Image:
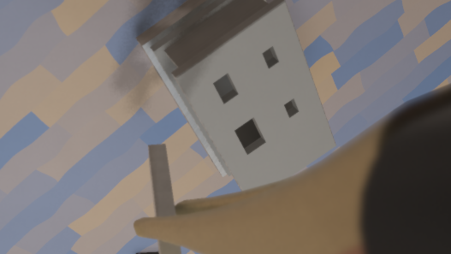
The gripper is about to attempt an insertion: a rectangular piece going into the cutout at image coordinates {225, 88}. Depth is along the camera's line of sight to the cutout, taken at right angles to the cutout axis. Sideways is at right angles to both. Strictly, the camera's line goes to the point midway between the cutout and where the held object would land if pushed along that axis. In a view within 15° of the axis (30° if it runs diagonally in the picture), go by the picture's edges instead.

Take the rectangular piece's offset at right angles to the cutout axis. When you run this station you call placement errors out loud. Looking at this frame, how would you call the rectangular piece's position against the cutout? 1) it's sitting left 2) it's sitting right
1
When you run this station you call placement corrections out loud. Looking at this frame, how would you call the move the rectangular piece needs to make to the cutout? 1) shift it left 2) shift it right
2
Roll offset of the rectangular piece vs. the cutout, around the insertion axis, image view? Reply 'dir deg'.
cw 25
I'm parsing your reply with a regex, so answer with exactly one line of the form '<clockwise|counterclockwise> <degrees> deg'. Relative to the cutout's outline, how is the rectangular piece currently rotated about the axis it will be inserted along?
clockwise 25 deg
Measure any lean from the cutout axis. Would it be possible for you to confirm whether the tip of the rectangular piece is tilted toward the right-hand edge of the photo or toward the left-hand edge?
It is tilted toward the right-hand edge.
